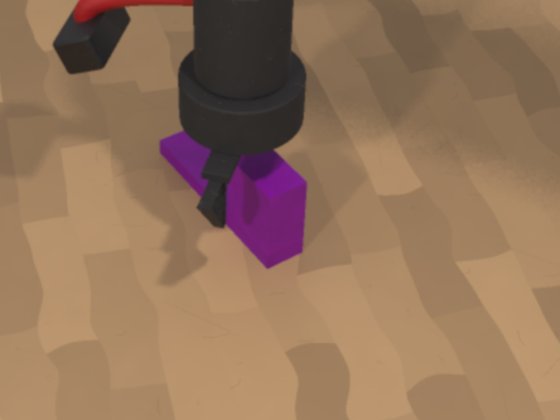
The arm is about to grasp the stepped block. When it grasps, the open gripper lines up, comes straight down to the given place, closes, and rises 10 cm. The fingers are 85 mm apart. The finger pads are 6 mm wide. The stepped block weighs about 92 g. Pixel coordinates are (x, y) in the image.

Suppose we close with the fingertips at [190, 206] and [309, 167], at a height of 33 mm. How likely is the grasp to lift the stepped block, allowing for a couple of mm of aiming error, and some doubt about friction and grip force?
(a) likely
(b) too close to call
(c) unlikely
a
